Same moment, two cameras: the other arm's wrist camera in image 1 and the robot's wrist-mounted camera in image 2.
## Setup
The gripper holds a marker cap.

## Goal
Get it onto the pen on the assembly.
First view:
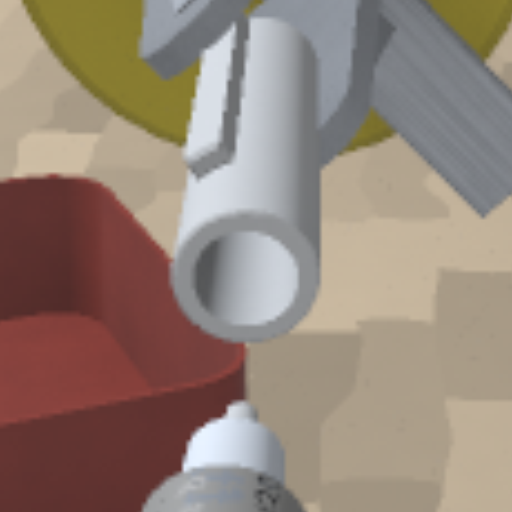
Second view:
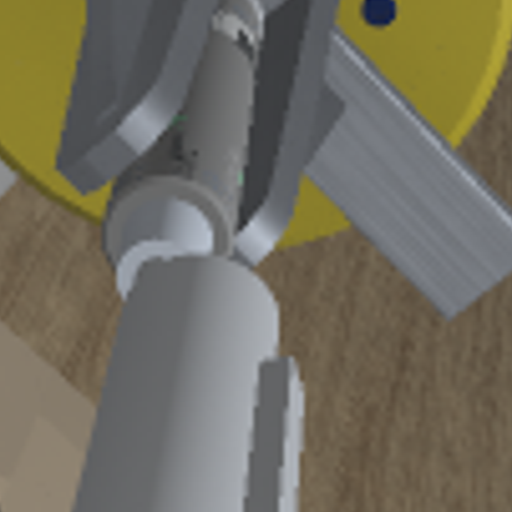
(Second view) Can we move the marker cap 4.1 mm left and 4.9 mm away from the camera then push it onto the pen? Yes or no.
No. Swing the marker cap's rear end 5° towards the camera, pivoting on its leading end. Then make that move, and push it straight on.

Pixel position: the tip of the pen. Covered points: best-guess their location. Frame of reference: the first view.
(242, 414)

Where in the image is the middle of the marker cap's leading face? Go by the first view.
(245, 279)

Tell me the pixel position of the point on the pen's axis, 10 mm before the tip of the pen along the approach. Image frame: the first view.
(251, 347)

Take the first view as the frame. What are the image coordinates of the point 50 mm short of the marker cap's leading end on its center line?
(262, 81)

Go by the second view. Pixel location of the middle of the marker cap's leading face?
(200, 320)

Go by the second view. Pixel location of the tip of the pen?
(153, 306)

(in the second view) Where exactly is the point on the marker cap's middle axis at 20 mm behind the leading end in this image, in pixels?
(176, 463)

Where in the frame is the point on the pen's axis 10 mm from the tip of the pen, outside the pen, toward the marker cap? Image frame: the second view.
(141, 359)

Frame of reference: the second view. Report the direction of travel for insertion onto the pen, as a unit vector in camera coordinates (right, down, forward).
[-0.02, -0.36, 0.93]

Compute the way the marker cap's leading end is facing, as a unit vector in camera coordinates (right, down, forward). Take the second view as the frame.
[0.00, -0.43, 0.90]

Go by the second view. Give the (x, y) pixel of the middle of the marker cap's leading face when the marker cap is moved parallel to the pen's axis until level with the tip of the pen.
(209, 264)

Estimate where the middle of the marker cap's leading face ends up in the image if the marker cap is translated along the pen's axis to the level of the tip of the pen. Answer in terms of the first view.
(234, 348)
